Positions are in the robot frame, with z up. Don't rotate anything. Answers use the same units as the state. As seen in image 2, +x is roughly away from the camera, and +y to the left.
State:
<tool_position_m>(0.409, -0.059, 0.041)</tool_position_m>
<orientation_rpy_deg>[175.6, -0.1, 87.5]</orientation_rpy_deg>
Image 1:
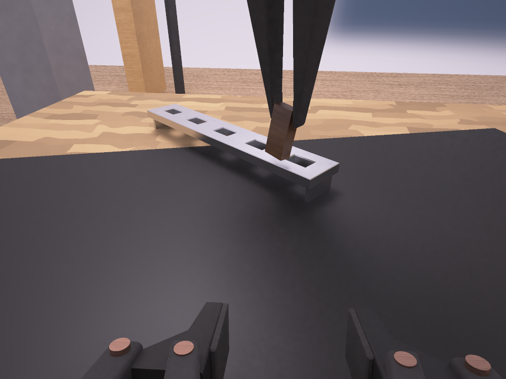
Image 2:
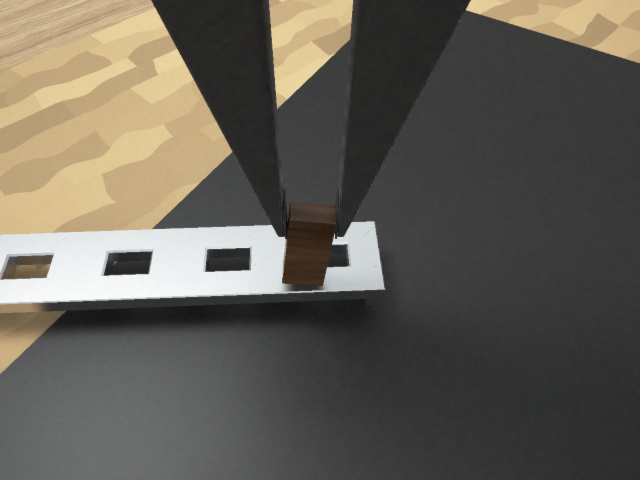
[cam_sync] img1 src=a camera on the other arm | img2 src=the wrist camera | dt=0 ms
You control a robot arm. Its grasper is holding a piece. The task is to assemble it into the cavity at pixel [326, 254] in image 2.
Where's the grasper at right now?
(0.409, -0.059, 0.041)
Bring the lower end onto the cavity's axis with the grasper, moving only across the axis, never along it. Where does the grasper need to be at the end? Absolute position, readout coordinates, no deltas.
(0.421, -0.068, 0.041)
